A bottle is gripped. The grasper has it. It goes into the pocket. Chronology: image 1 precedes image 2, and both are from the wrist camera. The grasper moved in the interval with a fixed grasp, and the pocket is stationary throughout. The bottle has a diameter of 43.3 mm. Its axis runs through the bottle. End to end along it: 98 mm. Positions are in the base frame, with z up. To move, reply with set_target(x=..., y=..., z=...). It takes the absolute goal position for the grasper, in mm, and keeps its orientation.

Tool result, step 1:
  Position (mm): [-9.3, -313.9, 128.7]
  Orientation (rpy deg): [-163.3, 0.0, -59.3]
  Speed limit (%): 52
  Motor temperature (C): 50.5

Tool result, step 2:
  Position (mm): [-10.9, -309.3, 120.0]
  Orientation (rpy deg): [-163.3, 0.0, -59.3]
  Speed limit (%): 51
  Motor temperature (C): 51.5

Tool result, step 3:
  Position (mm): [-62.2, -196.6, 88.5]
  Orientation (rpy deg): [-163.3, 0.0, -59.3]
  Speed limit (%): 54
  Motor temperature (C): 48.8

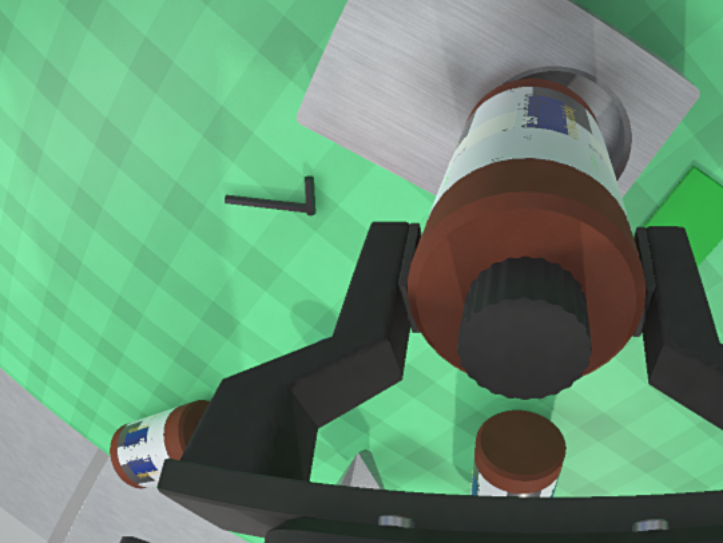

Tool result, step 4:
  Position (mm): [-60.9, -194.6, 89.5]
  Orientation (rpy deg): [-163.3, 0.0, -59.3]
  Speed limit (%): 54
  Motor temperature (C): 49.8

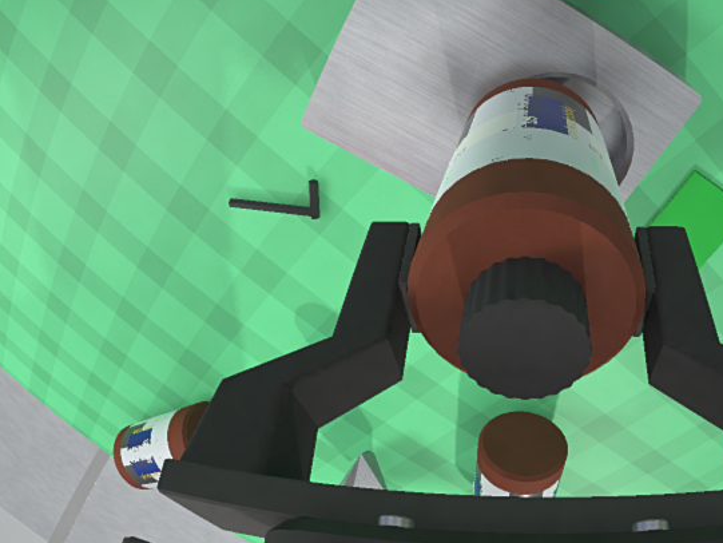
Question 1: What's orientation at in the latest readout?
[-163.3, 0.0, -59.3]
